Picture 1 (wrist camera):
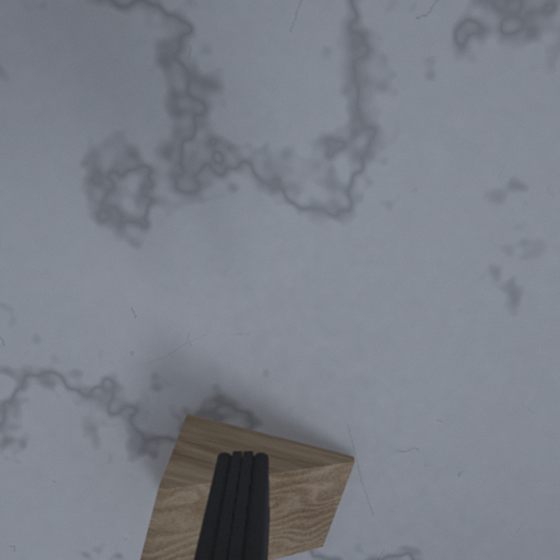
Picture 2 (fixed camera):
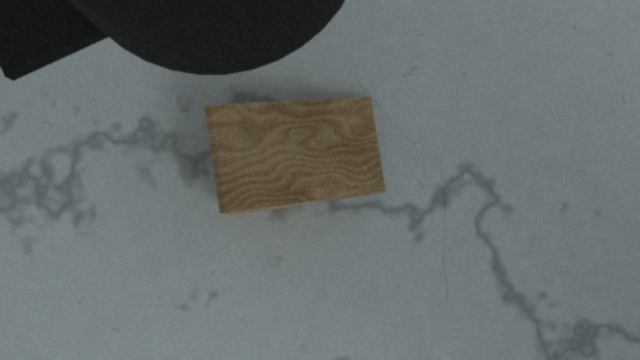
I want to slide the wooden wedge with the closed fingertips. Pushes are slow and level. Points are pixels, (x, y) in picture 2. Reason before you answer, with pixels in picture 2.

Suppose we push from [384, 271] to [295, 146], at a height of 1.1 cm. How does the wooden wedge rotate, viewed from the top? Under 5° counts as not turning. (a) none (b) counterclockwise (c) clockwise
Center of mass: [277, 156]
Looking along the push, its line passes 0.8 cm right of the center of mass.
Pushing on the right turns it counterclockwise.
Answer: b
